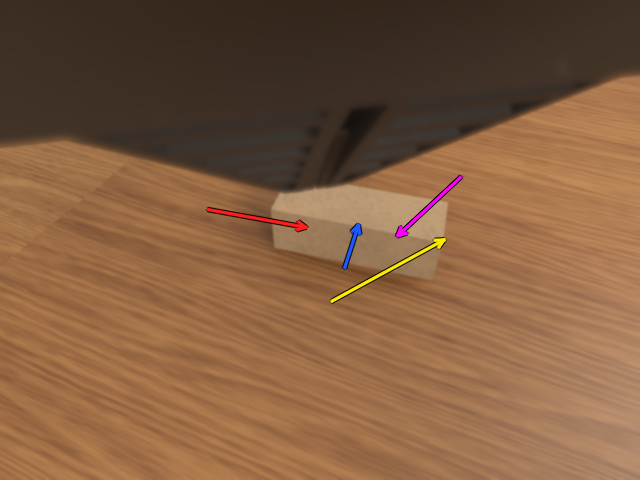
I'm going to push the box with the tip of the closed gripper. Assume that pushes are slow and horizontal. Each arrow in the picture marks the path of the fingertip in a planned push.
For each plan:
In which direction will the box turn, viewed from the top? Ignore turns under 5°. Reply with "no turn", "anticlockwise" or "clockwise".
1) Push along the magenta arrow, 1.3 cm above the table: clockwise
